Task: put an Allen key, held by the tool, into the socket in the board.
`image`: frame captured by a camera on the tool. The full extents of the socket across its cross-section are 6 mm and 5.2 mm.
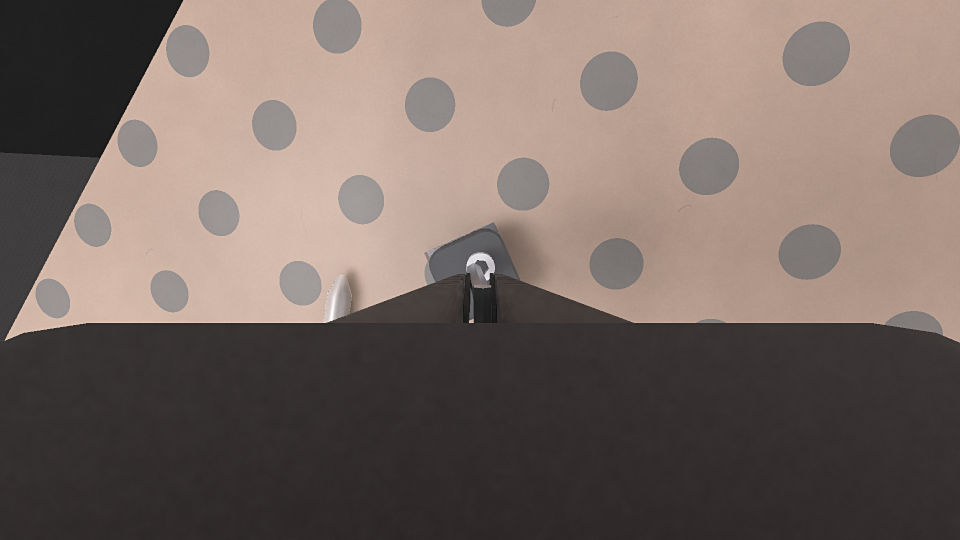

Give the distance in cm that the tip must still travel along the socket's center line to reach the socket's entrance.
Hard to tell from nearly end-on: about 0.00 to 1.30 cm. A side view would help.
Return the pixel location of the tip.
[473, 269]
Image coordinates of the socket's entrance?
[480, 267]
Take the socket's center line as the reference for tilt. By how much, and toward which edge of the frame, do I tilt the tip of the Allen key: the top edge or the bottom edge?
3° toward the bottom edge
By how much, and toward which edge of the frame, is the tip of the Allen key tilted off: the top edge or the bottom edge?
3° toward the top edge
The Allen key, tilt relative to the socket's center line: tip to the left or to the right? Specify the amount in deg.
4° left
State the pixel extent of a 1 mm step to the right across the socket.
2.8
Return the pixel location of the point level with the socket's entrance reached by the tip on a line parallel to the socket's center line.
[473, 269]
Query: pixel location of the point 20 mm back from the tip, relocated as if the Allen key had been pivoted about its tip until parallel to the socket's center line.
[473, 277]
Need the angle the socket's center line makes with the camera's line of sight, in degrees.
6
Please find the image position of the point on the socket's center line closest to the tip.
[480, 268]
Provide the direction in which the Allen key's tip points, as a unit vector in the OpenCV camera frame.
[-0.07, -0.17, 0.98]
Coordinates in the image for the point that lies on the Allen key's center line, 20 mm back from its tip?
[477, 281]
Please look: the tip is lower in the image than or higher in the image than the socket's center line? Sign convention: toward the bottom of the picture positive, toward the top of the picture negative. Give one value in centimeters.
0.06
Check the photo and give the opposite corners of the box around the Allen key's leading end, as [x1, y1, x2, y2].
[467, 262, 480, 276]
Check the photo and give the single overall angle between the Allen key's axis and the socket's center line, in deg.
5
